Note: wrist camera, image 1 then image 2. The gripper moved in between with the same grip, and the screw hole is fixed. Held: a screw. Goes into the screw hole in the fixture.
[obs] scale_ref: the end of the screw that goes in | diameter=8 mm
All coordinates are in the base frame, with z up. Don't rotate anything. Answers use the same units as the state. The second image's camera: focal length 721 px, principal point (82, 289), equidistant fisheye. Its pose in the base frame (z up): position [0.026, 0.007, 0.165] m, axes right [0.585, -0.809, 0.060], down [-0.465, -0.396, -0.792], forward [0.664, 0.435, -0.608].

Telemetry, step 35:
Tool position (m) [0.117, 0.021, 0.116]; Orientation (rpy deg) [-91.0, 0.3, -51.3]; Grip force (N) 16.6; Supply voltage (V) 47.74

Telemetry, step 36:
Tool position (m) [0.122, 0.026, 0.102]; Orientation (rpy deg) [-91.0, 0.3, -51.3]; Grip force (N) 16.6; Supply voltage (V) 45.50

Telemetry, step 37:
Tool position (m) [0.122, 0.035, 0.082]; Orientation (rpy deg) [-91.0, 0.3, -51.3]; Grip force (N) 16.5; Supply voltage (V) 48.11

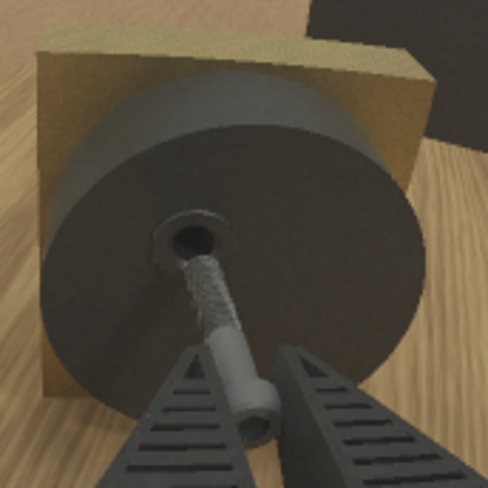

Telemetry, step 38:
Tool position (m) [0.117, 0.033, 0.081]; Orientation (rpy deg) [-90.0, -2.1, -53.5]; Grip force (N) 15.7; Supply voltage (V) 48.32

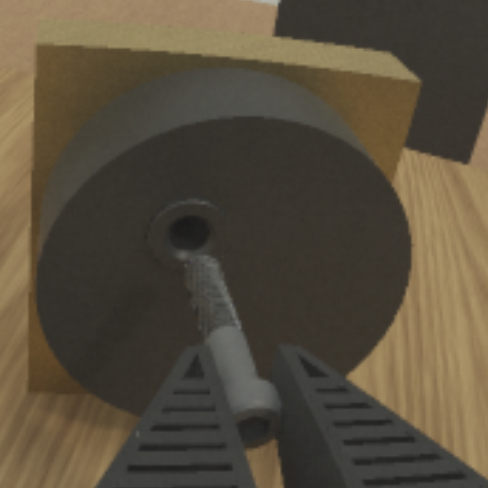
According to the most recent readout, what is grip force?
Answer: 15.7 N
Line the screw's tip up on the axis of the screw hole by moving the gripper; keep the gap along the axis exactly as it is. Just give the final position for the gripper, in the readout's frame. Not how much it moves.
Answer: [0.116, 0.034, 0.081]
